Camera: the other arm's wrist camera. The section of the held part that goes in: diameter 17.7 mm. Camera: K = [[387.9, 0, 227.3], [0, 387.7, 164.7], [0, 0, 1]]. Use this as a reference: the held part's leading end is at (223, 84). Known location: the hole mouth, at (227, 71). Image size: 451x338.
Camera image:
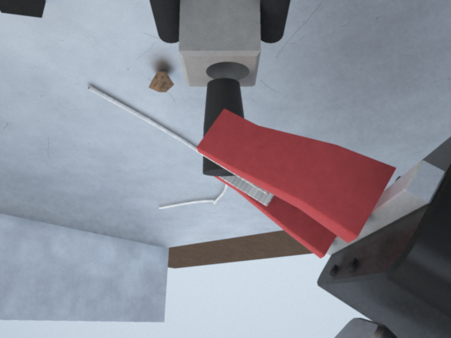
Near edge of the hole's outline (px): (227, 61)
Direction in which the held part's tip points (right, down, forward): [-0.02, -0.98, 0.18]
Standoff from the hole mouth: 4.2 mm
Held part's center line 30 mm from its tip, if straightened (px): (223, 152)
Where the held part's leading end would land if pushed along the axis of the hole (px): (223, 75)
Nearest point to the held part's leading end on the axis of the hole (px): (227, 81)
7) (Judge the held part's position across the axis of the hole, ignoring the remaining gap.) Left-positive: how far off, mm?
1.8 mm
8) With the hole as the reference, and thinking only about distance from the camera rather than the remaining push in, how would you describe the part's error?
Further from the camera than the target
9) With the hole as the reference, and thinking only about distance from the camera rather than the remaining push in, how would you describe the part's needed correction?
Closer to the camera
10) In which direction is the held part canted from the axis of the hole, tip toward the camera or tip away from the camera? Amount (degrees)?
Toward, 2°
